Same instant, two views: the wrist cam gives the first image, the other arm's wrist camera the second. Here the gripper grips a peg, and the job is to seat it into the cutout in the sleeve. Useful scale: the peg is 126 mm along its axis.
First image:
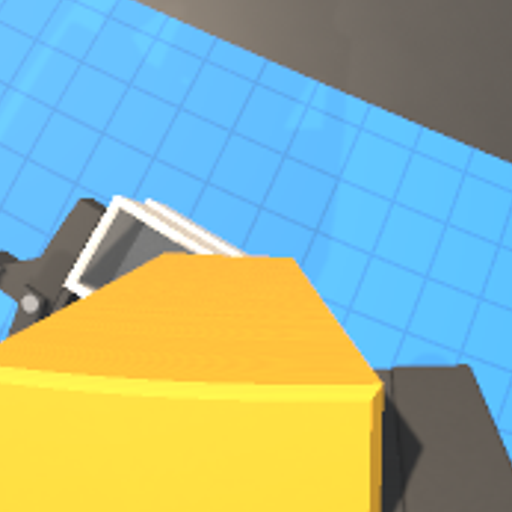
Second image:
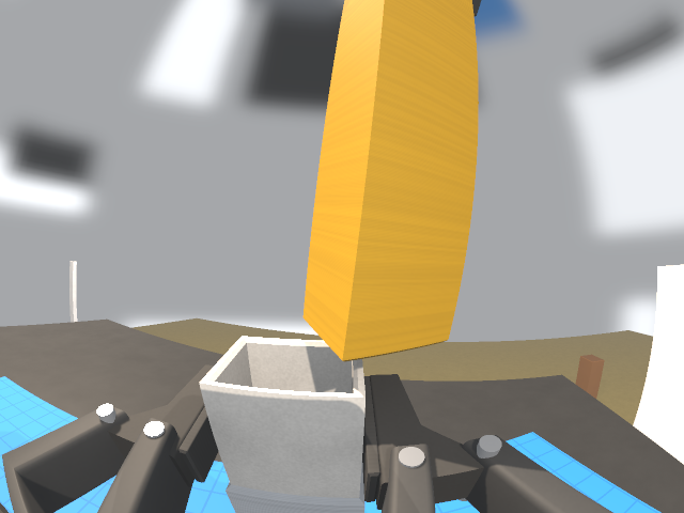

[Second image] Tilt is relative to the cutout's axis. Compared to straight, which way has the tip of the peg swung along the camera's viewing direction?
Away from the camera

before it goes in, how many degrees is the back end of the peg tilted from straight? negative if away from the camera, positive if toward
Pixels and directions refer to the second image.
+2°

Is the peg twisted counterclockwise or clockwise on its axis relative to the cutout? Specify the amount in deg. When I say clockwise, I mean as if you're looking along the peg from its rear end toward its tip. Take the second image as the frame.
Counterclockwise, 29 degrees

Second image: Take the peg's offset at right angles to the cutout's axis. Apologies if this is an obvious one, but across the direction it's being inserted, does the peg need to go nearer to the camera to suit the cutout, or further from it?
nearer

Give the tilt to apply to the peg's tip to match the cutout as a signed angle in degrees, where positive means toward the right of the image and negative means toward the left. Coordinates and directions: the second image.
+7°

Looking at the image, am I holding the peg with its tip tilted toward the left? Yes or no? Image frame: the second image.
Yes

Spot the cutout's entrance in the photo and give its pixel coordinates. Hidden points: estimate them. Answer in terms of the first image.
(147, 277)

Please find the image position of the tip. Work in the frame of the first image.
(228, 301)

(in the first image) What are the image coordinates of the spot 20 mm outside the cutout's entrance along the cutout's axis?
(126, 278)

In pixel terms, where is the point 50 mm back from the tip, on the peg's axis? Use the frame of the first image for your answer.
(217, 340)

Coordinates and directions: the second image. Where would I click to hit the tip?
(374, 333)

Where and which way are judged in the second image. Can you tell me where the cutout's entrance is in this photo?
(289, 361)

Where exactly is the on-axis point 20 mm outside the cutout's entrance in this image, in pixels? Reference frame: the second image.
(285, 277)

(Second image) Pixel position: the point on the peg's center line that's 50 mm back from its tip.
(402, 121)

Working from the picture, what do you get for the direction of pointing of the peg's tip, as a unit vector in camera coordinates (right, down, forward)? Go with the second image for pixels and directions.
[-0.12, 0.98, 0.14]

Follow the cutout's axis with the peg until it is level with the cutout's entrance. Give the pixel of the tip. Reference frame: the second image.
(374, 352)

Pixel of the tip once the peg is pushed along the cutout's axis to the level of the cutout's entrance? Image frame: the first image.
(230, 300)

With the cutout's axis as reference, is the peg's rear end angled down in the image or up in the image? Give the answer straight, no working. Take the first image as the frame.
Down

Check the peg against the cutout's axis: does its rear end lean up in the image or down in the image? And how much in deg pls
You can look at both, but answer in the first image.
Down, 4 degrees

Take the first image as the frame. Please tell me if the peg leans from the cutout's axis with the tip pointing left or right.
Left

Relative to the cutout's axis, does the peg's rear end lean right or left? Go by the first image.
Right
